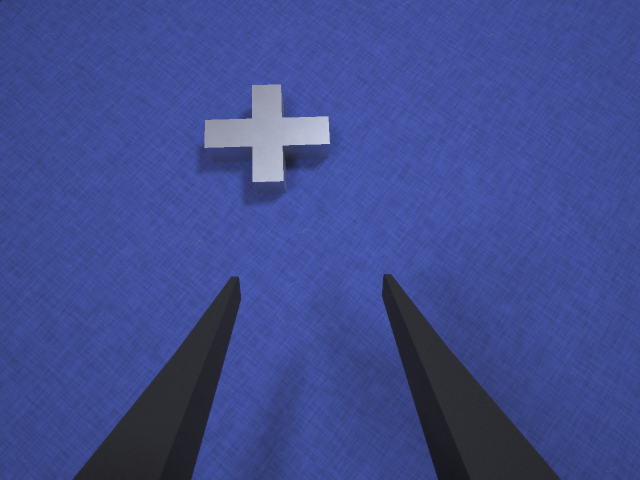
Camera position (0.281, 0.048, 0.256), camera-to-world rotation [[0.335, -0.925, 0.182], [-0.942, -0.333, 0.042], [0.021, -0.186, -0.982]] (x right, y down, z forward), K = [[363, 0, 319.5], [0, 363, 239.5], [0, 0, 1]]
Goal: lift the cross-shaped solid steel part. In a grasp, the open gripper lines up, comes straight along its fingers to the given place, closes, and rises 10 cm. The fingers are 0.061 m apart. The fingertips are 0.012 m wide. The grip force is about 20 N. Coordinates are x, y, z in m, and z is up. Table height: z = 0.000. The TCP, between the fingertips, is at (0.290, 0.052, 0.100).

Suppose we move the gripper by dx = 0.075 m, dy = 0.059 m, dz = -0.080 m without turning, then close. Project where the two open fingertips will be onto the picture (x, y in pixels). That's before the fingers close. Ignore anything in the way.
(223, 160) and (312, 160)

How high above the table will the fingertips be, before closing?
0.020 m

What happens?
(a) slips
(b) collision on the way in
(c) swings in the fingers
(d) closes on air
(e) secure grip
e

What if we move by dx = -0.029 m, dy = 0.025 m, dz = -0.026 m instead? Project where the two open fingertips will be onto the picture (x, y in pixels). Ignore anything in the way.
(179, 328) and (306, 326)

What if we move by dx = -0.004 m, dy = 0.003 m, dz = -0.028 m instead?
(242, 294) and (364, 292)
